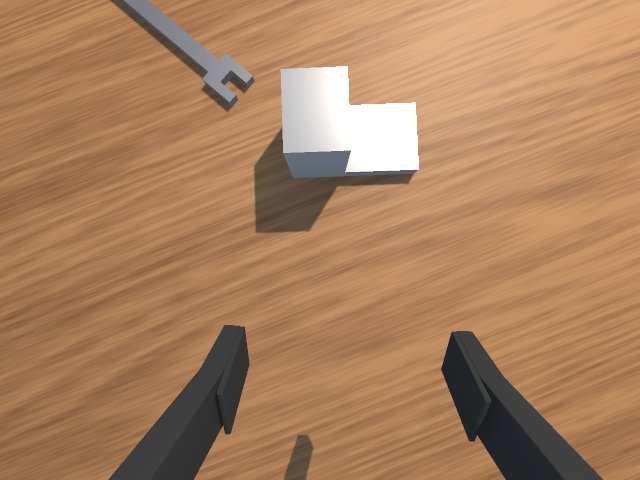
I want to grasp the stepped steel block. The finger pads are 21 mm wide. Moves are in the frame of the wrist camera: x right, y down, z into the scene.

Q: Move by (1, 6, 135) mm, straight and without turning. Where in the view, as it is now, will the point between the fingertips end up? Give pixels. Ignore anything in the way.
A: (334, 298)

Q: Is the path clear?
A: Yes

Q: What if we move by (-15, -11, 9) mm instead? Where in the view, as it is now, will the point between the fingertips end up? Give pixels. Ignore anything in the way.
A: (309, 314)

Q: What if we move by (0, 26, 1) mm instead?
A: (346, 412)
